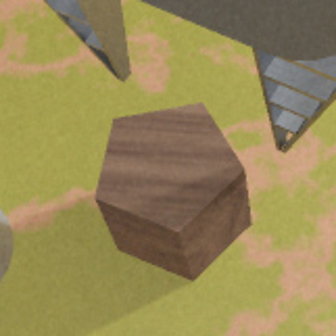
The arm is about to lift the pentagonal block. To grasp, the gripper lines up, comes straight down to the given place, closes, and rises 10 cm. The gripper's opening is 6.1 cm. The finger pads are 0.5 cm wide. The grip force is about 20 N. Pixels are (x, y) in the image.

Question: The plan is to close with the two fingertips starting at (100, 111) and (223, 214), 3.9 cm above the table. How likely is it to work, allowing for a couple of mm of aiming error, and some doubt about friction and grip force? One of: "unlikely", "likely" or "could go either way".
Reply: could go either way
